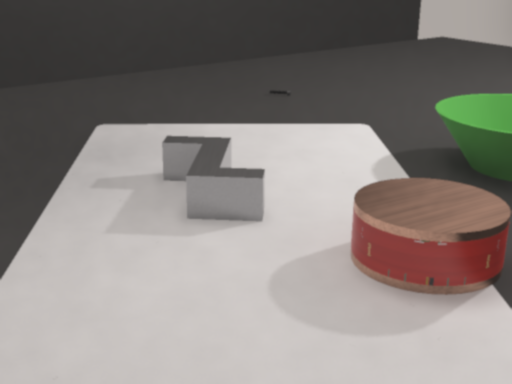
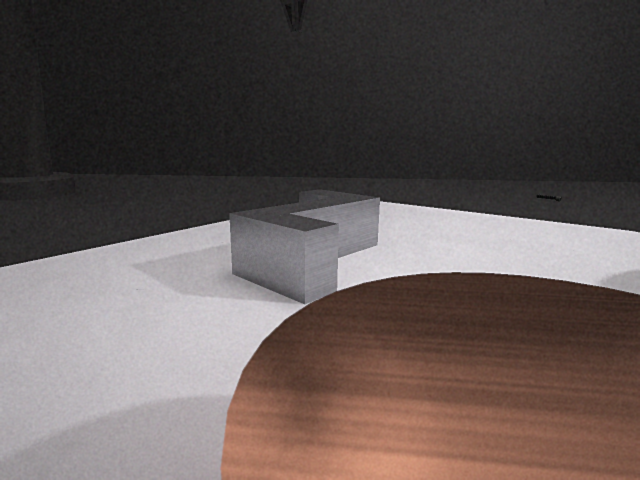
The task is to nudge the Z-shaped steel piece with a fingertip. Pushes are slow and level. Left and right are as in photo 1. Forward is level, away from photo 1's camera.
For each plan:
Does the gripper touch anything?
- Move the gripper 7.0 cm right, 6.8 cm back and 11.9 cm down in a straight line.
Yes
